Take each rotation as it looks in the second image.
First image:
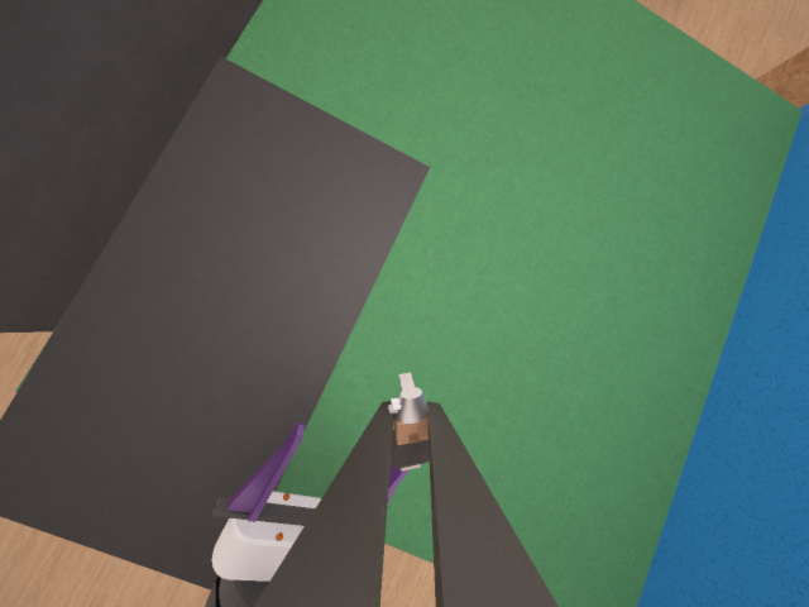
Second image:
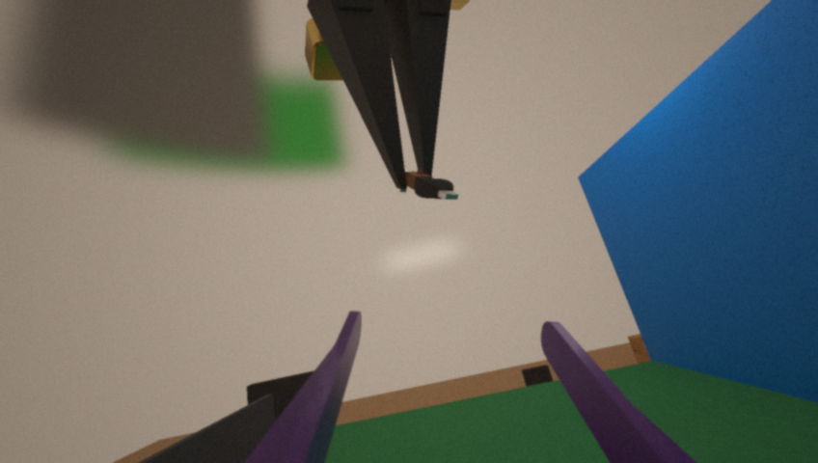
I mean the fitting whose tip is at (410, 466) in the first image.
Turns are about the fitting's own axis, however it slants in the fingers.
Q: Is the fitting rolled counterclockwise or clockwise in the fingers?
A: clockwise
